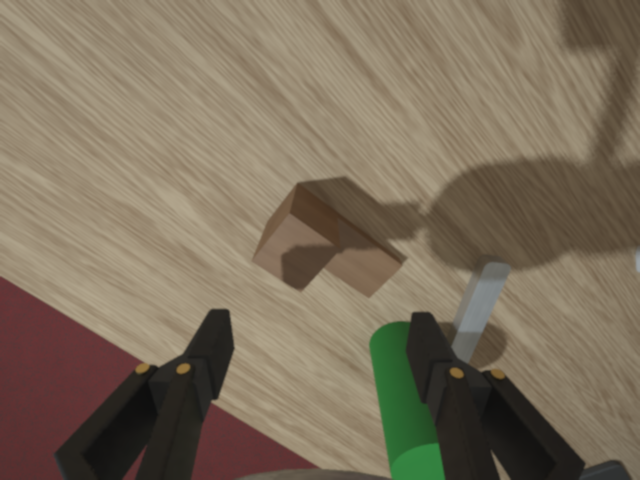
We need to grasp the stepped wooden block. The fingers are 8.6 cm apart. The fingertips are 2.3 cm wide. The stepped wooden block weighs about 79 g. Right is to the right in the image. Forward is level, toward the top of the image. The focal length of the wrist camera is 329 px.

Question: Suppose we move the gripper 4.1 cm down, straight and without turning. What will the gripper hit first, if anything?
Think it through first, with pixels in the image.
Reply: Path of the gripper's tip: (320, 330) to (320, 284)
Height above the table: 11.4 cm to 7.3 cm
Nothing is in the way.
Answer: Nothing
